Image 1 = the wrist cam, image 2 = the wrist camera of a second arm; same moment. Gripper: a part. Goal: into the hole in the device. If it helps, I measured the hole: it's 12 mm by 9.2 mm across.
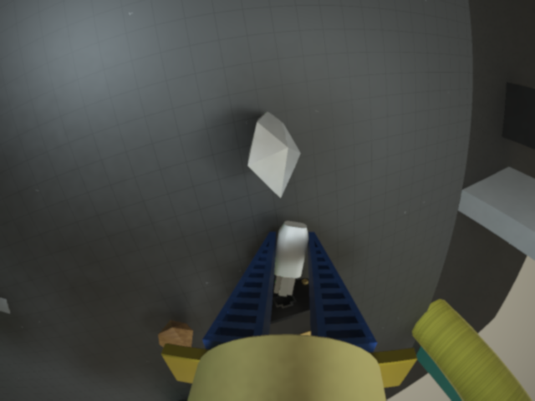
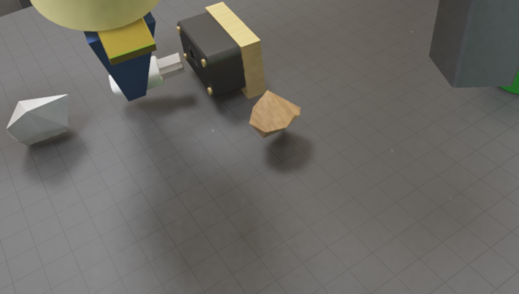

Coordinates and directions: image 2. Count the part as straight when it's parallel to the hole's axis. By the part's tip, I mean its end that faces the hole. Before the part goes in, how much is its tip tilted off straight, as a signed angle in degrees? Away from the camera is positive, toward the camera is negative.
-15.4°
